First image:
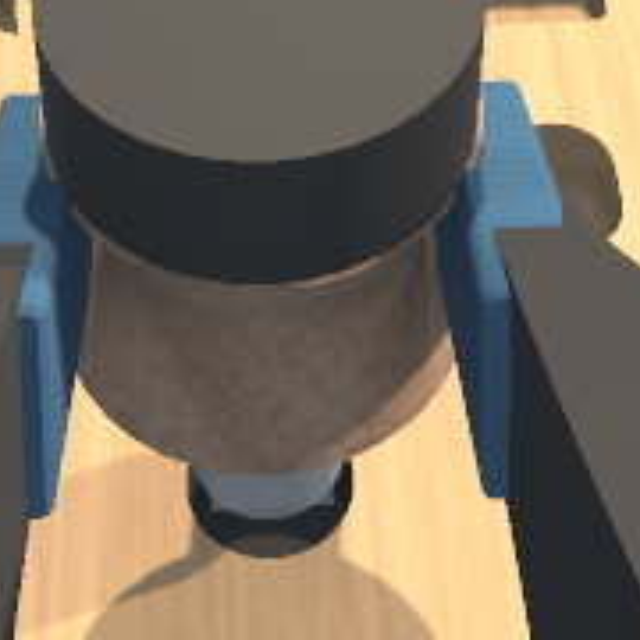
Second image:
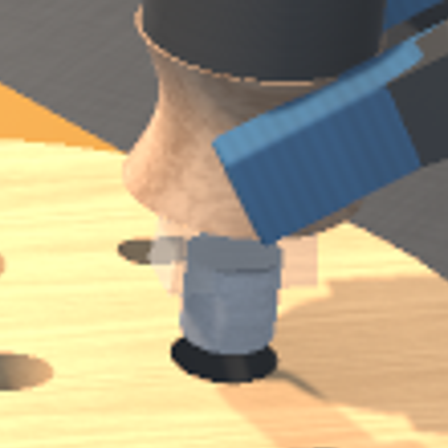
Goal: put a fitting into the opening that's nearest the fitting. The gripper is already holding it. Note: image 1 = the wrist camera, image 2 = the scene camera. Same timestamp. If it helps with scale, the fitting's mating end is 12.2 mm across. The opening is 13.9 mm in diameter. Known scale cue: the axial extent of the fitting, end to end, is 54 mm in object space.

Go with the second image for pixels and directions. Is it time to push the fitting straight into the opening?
Yes. It's lined up and straight, so slide it straight in.
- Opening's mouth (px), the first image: (270, 481)
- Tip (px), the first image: (269, 454)
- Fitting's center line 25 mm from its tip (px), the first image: (265, 264)
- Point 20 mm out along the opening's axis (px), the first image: (268, 335)
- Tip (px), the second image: (226, 331)
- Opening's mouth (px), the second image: (224, 356)
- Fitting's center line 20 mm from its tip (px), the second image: (242, 191)
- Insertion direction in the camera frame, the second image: [-0.08, 0.86, 0.50]
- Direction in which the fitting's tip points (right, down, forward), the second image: [-0.08, 0.86, 0.50]
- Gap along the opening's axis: 4 mm
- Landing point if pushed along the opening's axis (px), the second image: (223, 356)
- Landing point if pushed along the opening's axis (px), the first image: (269, 480)
